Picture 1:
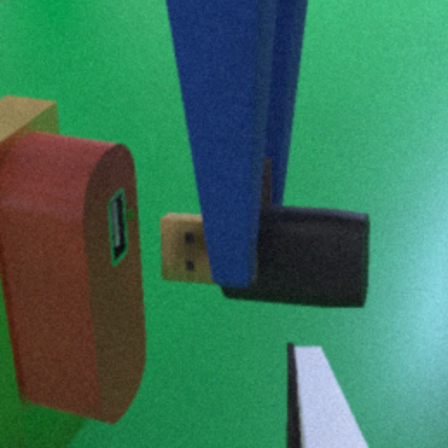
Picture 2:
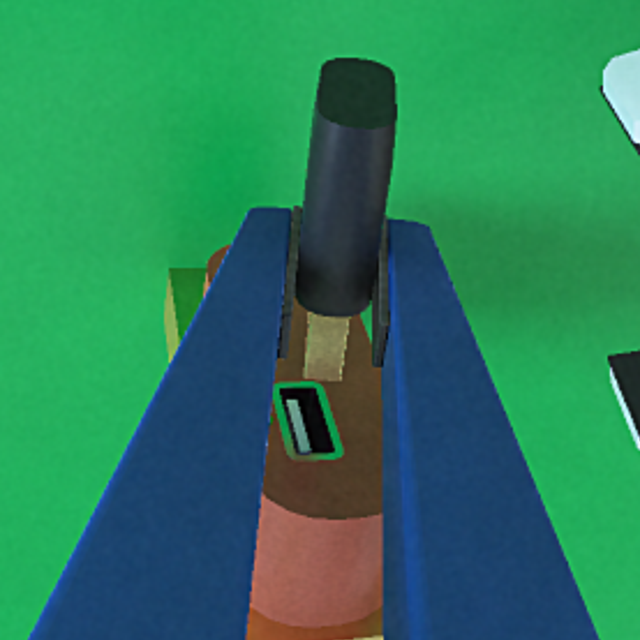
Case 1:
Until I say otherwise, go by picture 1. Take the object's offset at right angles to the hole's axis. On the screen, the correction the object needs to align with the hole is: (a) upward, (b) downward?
(a) upward
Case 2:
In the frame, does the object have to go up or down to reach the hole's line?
It has to go up in the frame.
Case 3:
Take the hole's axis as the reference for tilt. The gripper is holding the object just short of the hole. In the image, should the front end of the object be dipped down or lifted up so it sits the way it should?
up
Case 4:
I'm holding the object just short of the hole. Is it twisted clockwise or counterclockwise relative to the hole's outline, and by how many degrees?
Clockwise, 14 degrees.
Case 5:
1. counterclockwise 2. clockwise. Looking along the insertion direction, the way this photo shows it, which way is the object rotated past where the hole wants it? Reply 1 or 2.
2
